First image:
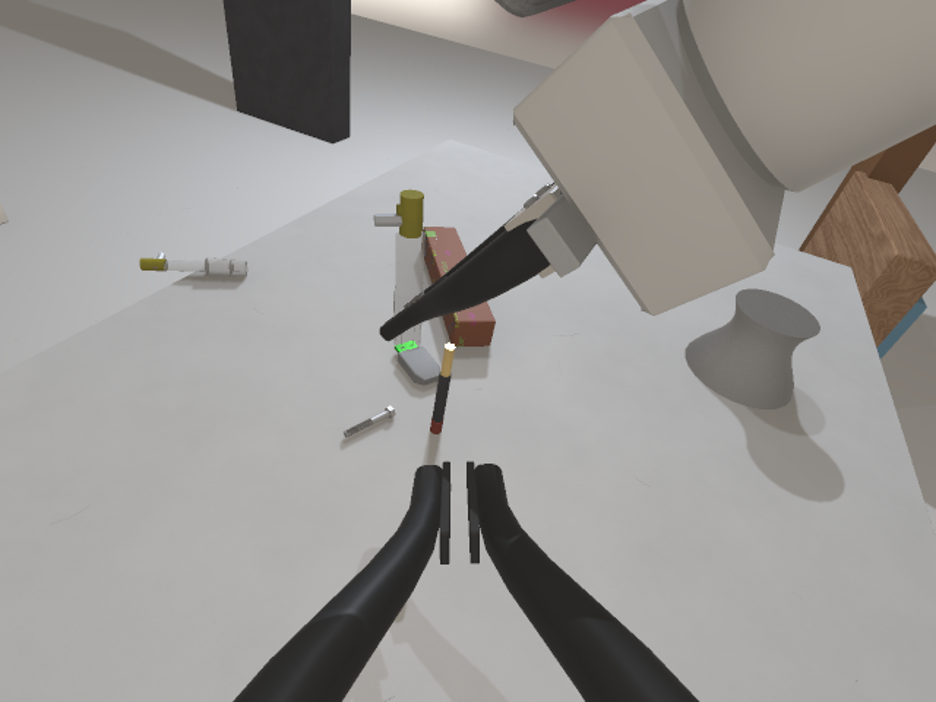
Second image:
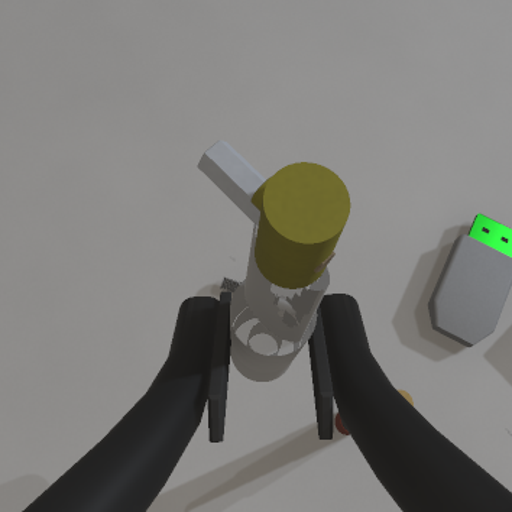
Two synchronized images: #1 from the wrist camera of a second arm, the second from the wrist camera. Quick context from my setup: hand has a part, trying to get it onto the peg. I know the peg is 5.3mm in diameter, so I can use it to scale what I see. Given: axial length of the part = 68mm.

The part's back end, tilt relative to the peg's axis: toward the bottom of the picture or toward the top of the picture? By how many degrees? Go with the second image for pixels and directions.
4° up
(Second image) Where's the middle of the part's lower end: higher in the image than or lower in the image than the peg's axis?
Higher
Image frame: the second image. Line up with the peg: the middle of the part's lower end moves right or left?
Right
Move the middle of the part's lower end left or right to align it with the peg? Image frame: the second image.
Right
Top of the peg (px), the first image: (450, 346)
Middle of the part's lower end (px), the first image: (407, 344)
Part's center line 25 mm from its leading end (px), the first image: (408, 296)
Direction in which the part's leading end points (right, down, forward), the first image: [-0.10, 0.77, 0.63]
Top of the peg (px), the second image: (400, 403)
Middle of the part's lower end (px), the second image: (262, 349)
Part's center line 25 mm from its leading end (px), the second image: (272, 314)
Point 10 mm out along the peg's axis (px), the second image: (412, 399)
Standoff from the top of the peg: 15 mm
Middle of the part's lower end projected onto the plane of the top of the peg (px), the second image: (257, 360)
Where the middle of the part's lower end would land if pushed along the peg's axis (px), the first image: (404, 369)
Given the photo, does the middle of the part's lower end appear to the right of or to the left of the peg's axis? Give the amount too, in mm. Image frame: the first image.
20 mm left
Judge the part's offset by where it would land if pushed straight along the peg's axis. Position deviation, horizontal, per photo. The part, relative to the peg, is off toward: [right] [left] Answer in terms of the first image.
Left
